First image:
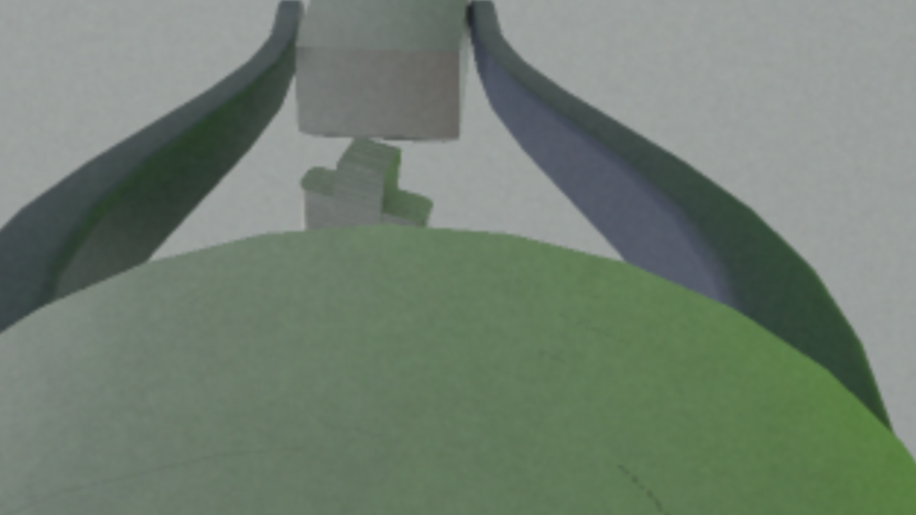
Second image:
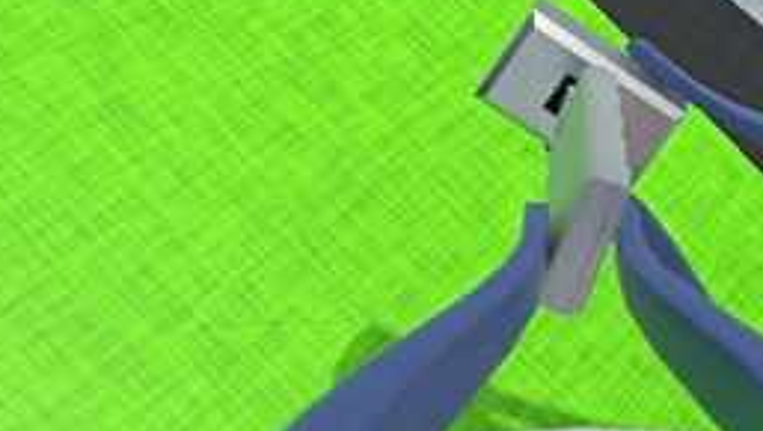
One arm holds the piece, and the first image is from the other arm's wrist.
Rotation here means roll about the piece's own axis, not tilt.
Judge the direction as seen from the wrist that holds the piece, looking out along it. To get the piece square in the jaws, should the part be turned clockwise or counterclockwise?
Counterclockwise
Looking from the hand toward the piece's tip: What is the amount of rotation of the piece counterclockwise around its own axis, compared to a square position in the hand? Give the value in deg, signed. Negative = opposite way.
-22
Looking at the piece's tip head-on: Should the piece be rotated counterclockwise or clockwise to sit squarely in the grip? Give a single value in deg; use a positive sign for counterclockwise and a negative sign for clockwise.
-22
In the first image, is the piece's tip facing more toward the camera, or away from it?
Toward
